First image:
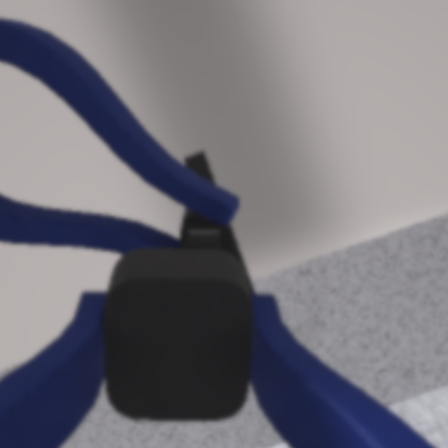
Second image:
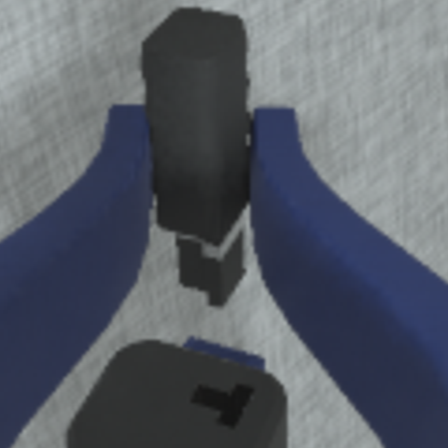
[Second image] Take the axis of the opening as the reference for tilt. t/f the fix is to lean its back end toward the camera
true

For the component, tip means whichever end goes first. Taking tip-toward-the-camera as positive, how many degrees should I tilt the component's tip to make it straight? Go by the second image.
-3 degrees

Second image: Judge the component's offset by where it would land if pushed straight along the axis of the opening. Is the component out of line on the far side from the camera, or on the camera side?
On the far side from the camera, 1.5 mm.
